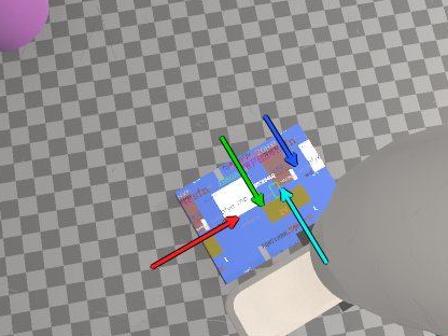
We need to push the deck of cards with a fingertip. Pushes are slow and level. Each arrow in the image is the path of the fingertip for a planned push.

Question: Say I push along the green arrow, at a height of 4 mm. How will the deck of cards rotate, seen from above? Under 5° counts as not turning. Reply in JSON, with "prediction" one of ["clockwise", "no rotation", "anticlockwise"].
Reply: {"prediction": "no rotation"}
